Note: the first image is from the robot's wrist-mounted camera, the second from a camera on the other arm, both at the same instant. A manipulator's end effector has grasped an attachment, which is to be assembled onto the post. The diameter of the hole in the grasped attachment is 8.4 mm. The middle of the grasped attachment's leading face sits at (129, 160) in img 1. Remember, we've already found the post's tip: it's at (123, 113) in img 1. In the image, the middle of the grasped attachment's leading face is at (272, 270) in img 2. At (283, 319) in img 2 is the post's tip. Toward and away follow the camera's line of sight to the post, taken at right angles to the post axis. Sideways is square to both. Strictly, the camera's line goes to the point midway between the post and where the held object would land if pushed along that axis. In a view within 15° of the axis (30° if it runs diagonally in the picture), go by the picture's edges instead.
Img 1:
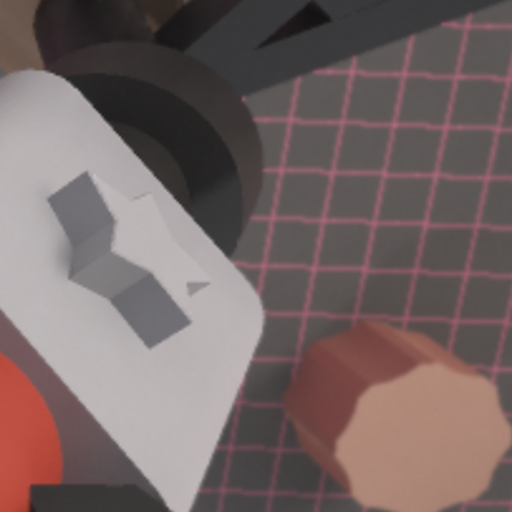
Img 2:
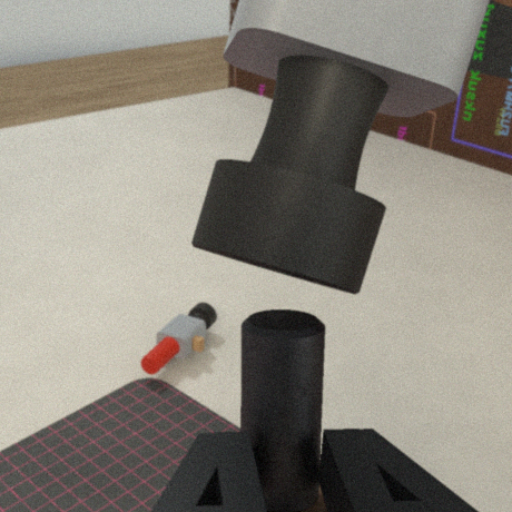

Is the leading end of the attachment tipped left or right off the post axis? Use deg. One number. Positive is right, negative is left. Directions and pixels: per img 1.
17

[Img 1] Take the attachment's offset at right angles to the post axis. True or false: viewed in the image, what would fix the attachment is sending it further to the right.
True

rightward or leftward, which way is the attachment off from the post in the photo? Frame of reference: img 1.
leftward

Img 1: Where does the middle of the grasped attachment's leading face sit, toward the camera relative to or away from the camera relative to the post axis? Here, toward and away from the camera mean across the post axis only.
away

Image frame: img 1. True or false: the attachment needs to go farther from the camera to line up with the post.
False

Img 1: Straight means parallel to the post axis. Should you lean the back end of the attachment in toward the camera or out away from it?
away

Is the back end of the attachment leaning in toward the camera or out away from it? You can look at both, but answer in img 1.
toward

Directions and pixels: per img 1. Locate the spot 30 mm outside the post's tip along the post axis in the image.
(216, 340)

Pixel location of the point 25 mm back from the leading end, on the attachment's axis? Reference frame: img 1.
(28, 299)

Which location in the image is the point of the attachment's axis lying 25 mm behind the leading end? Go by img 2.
(354, 6)

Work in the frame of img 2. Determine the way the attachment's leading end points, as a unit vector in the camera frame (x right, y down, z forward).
[-0.28, 0.96, 0.08]

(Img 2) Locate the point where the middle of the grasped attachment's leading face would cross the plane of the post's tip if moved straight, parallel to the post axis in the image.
(271, 316)

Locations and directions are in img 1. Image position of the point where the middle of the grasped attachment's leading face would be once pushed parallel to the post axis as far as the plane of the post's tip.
(118, 132)

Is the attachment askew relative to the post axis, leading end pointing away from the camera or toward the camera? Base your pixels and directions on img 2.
toward

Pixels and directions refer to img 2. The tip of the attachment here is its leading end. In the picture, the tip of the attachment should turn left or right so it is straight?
right
